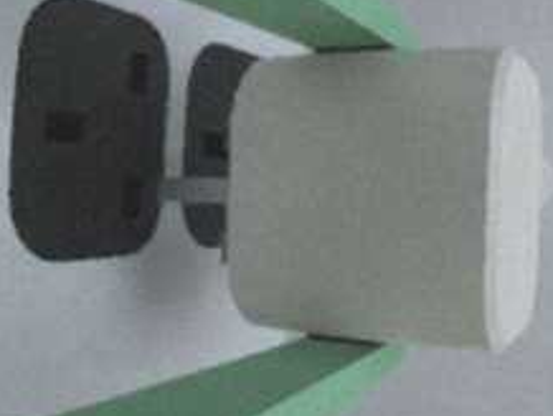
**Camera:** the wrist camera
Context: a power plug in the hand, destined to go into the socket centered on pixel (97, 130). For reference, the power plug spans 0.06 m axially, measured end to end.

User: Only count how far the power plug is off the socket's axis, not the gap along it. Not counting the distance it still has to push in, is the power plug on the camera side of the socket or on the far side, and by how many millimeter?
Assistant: On the far side, 18.7 mm.
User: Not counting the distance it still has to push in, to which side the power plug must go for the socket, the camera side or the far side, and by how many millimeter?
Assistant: To the camera side, 18.7 mm.
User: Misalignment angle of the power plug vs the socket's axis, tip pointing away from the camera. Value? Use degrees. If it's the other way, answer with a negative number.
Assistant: 0
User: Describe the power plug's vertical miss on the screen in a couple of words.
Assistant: Too far down
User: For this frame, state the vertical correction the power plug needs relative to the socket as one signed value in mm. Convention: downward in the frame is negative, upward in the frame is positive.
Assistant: +10.3 mm
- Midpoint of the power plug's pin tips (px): (196, 190)
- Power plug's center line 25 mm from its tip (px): (314, 193)
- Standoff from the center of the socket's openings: 7.5 mm
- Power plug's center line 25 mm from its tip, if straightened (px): (314, 194)
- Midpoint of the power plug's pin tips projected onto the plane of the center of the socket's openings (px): (165, 189)
